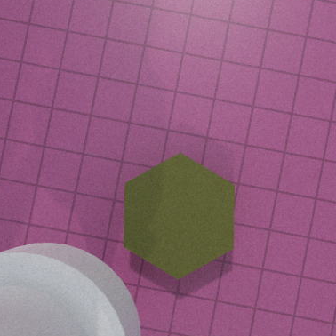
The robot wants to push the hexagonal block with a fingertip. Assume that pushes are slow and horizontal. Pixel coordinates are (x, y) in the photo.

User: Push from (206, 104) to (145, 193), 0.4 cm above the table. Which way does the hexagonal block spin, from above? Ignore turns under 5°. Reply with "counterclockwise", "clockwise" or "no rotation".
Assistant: counterclockwise

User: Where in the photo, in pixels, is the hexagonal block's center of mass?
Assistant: (180, 214)
